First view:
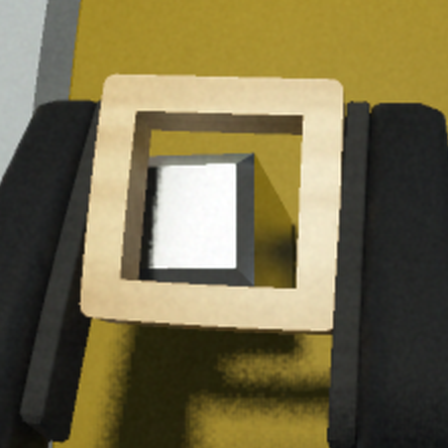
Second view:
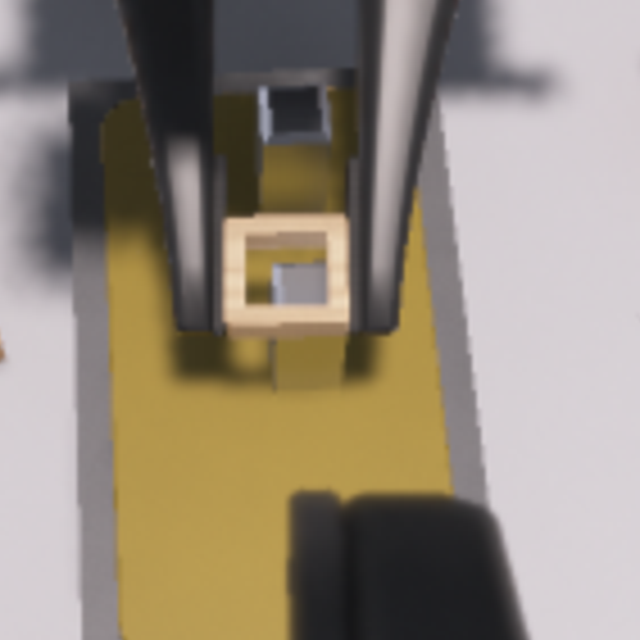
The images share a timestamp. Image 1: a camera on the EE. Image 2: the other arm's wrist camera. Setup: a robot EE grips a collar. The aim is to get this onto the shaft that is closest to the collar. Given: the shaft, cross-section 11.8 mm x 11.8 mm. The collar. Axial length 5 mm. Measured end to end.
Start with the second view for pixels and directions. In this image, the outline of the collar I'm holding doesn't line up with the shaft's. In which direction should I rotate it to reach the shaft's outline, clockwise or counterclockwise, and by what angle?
Counterclockwise, 3°.
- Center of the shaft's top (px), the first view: (183, 215)
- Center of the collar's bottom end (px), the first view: (223, 211)
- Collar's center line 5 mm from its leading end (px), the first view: (212, 197)
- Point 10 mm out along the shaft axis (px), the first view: (150, 184)
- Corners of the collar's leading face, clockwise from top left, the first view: (122, 95), (345, 101), (339, 335), (99, 322)
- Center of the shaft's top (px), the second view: (310, 290)
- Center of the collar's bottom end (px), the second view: (286, 284)
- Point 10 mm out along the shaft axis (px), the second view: (312, 261)
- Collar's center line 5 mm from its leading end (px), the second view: (286, 269)
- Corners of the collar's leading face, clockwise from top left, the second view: (226, 233), (345, 231), (348, 337), (226, 339)
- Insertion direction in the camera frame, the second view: [0.00, 0.41, 0.91]
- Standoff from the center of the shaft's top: 2 mm
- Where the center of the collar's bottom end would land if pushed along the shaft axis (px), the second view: (286, 290)
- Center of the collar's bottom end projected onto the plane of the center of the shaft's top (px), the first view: (228, 217)
